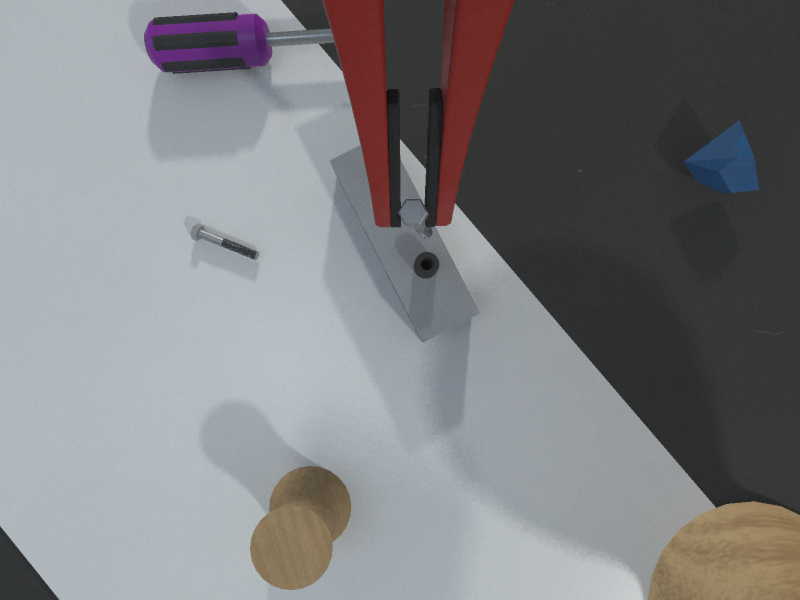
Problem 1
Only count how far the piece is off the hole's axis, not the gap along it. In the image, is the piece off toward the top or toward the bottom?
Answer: Top

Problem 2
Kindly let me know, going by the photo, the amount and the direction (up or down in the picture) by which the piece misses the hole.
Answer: Up, 5 mm

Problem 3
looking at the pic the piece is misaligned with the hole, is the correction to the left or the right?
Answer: to the right

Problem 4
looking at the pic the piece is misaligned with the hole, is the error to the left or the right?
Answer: to the left

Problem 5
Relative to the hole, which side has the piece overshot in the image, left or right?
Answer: Left

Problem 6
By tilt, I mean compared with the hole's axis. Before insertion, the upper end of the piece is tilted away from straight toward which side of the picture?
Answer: Left
